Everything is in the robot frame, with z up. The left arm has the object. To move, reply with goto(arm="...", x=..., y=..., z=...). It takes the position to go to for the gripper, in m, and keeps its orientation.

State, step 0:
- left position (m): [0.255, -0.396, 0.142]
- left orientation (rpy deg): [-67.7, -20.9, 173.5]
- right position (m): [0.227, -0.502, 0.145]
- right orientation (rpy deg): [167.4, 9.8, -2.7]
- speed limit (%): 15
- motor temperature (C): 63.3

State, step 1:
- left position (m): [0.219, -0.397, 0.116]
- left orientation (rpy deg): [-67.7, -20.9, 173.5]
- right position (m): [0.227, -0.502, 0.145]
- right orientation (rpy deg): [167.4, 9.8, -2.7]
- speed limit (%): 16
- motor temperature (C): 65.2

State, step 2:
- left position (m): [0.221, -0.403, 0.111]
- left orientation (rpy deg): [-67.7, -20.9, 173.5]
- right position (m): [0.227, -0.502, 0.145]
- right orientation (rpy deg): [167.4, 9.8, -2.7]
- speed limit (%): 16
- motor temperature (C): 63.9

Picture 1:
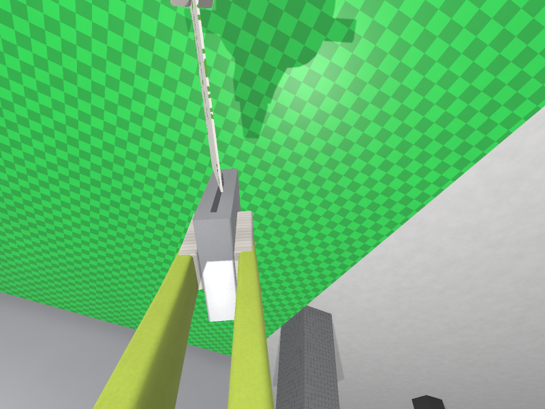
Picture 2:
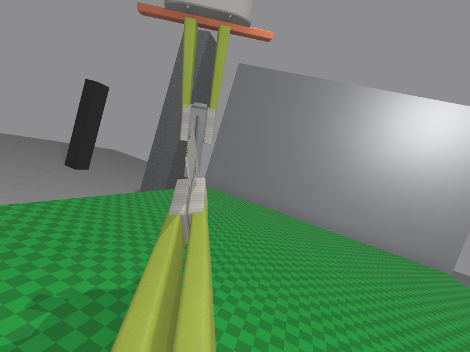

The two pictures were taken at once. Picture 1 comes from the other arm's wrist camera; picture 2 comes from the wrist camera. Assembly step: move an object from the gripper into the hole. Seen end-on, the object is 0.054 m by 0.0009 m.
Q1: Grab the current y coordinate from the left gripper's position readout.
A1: -0.403 m
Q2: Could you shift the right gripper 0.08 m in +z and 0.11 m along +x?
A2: goto(arm="right", x=0.337, y=-0.502, z=0.225)
